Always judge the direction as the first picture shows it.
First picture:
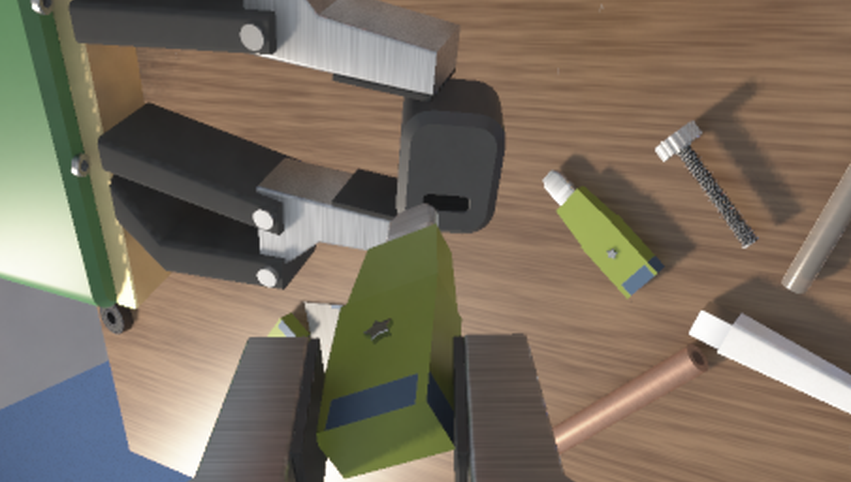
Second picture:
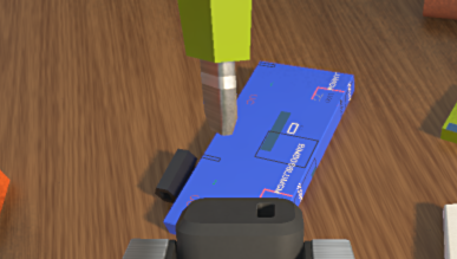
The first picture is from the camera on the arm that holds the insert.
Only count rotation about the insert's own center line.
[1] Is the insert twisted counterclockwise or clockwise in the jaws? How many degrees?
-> 24° counterclockwise
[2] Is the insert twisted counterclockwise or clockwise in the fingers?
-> counterclockwise
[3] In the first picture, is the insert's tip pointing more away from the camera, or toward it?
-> away
